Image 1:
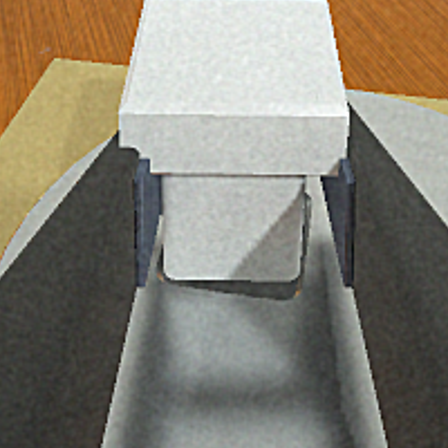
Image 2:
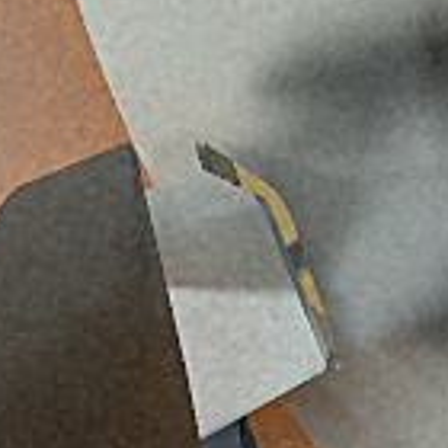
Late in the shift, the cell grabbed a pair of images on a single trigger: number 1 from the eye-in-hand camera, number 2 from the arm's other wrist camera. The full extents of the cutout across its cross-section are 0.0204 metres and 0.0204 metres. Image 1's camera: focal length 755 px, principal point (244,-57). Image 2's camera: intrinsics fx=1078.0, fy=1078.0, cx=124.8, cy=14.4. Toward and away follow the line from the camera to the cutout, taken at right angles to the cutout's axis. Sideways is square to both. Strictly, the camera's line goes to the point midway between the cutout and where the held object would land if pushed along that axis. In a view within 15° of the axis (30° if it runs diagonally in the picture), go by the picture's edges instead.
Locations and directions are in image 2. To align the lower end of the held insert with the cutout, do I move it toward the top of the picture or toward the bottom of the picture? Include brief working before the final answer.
Tip at (263,257), cutout at (263,248)
Gap along the axis ≈ 0.4 mm
Pushed straight in, it lands at (266,255)
Its miss has a component of 8.0 px toward the bottom of the picture
Scale that way ≈ 9.6 px/mm
Offset = 8.0 / 9.6 = 0.8 mm
Answer: up
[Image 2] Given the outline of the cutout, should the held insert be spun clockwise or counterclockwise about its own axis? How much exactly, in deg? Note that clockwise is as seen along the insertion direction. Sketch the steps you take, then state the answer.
Across its tip, its midline runs from (233,183) to (292,329)
Matched to the cutout, that would run from (239,187) to (286,324)
So it's rolled about 10° counterclockwise
Answer: clockwise, 10°
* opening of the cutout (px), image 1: (238,233)
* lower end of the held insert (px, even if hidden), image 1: (232,232)
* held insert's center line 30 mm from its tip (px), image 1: (234,75)
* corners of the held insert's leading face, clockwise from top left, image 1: (180,190), (286,191), (292,280), (171,278)
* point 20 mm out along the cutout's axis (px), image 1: (237,134)
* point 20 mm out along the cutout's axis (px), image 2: (99,339)
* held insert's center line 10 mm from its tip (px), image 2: (182,300)
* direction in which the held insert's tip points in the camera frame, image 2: [0.88, -0.40, 0.25]
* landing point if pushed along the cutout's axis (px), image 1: (232,234)
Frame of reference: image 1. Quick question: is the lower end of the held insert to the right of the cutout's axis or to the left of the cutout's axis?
left
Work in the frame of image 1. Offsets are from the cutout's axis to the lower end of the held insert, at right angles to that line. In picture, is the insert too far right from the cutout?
No
